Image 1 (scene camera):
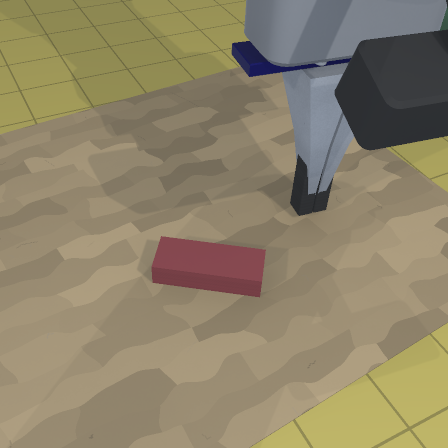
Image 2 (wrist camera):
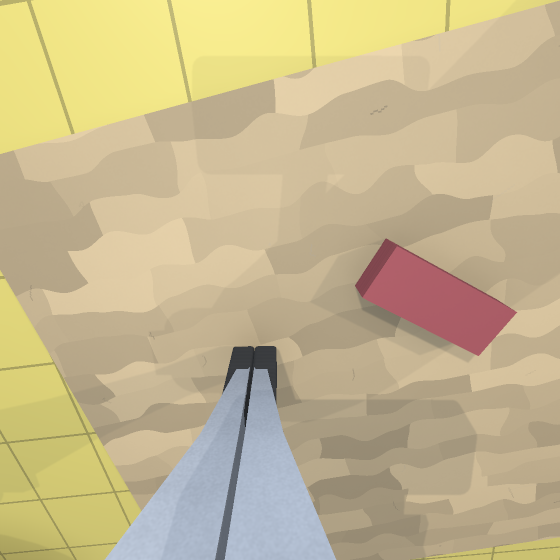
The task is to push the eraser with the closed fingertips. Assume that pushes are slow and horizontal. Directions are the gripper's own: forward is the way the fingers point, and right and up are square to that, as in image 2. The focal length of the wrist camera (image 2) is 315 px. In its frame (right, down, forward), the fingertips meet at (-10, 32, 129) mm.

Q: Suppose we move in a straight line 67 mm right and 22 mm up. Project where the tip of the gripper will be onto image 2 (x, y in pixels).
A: (427, 307)

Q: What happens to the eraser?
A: It slides along with almost no turn.

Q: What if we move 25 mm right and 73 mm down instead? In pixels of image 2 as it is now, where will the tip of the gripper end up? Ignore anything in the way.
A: (310, 482)

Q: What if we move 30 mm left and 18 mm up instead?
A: (175, 319)

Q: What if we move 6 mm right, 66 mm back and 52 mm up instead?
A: (255, 324)
